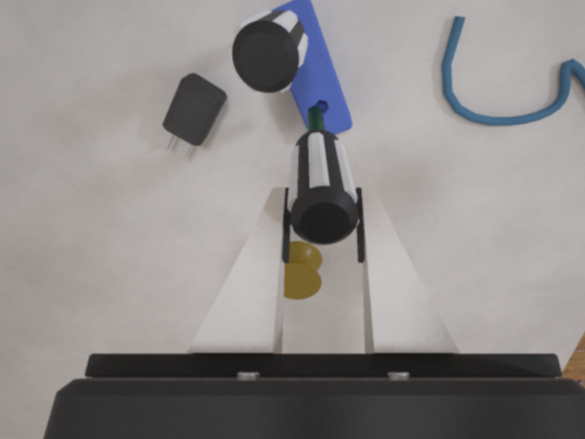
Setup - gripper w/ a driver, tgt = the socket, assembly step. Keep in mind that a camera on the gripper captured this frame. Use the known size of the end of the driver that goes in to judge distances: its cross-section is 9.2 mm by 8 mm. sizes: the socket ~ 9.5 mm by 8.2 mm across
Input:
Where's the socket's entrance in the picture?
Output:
(321, 107)
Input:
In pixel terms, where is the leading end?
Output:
(314, 112)
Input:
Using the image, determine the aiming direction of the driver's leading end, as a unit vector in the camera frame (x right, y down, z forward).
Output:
[-0.05, -0.56, 0.83]
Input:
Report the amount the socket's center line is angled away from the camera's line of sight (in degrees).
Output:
17
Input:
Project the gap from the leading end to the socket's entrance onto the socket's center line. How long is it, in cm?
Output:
2.03 cm
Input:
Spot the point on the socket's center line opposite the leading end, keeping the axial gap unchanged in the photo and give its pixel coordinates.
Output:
(321, 117)
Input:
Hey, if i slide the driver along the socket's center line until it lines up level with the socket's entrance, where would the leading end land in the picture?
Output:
(315, 102)
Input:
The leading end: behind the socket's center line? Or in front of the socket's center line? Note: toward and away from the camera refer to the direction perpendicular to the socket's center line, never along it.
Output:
In front
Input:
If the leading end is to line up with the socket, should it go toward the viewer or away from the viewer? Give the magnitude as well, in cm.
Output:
0.29 cm away
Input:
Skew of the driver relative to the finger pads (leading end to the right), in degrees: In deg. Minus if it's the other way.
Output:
-3
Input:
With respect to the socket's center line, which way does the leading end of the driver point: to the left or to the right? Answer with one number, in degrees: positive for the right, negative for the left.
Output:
-3
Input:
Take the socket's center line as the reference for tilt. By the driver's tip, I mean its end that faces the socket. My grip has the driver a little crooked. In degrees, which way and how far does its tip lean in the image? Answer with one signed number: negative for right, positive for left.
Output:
3°
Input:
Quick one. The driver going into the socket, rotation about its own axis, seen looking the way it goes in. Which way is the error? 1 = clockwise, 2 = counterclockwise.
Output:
1
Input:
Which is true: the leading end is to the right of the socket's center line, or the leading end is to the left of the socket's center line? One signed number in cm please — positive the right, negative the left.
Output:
-0.40
